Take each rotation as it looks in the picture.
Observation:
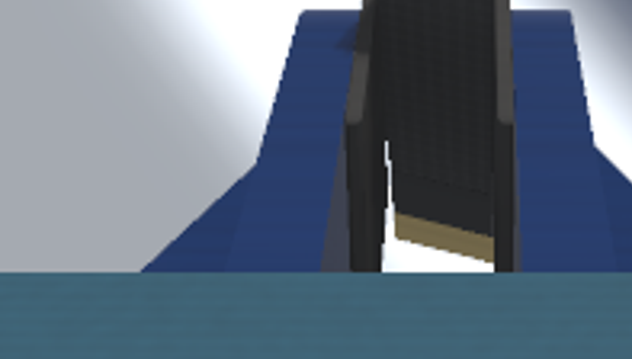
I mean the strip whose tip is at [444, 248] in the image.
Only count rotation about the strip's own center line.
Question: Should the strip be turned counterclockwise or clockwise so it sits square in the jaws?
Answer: counterclockwise
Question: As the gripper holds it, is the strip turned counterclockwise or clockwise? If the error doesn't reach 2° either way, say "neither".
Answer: clockwise
